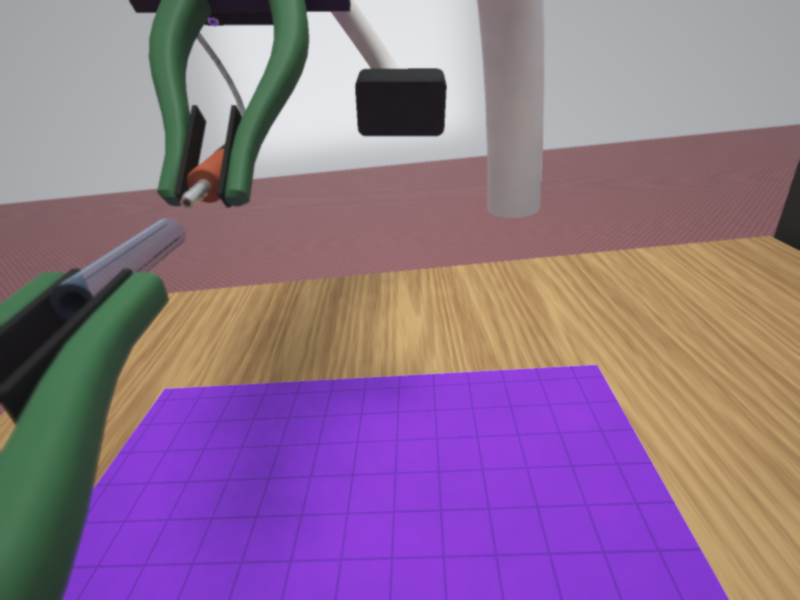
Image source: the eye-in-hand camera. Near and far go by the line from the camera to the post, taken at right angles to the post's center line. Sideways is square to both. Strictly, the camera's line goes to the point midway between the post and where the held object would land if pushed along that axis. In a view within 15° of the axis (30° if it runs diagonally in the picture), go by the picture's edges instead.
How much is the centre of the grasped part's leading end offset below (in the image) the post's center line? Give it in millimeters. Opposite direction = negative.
3.0

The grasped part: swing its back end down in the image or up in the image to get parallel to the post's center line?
down

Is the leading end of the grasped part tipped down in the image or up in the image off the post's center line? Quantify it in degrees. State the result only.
4° down

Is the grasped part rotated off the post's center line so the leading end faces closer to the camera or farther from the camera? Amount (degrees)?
10° farther

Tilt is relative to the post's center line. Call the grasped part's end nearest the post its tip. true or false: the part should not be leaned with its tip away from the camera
true
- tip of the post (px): [186, 203]
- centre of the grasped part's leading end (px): [170, 232]
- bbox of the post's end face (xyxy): [180, 197, 193, 208]
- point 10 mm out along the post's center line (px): [173, 215]
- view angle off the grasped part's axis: 27°
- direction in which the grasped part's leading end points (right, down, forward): [-0.07, -0.41, 0.91]
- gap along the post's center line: 15.0 mm
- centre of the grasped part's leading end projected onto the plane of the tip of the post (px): [190, 213]
